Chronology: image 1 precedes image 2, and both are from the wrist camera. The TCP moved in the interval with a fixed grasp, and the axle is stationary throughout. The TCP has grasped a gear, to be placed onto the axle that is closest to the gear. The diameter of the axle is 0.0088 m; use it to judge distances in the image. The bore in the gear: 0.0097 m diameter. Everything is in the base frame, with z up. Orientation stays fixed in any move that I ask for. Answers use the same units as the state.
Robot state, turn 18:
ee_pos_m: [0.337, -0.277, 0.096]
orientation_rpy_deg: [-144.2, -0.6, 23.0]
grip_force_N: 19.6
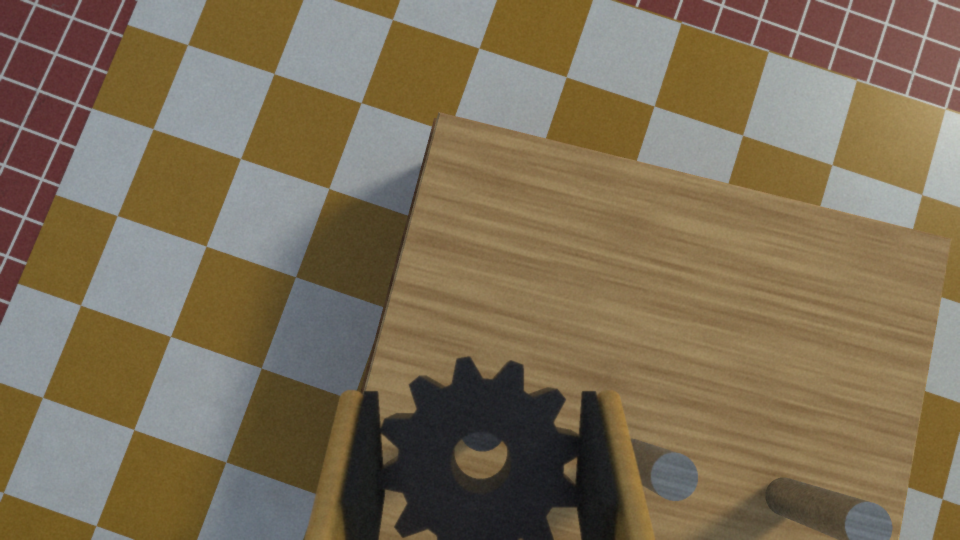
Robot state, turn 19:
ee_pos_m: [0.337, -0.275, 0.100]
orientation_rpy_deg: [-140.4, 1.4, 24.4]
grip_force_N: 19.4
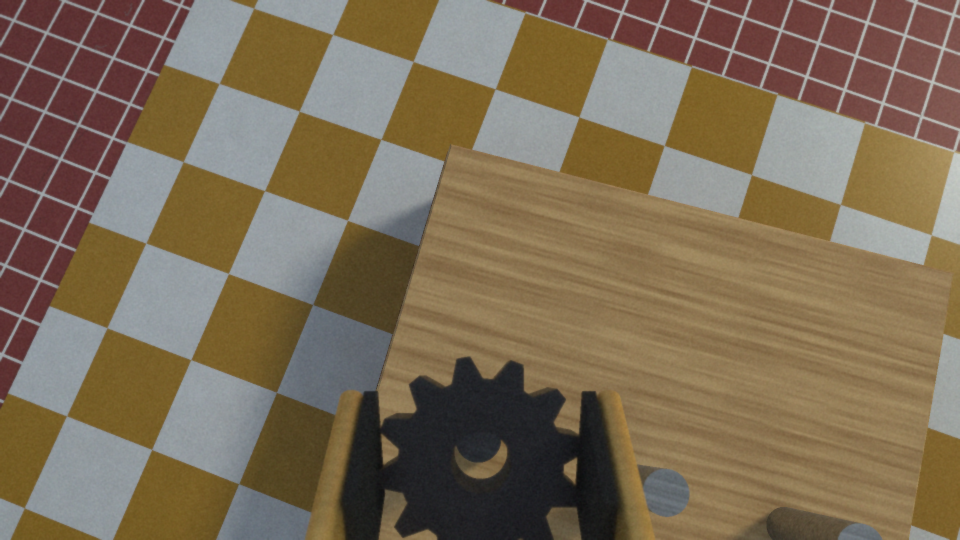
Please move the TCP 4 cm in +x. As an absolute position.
[0.377, -0.275, 0.100]
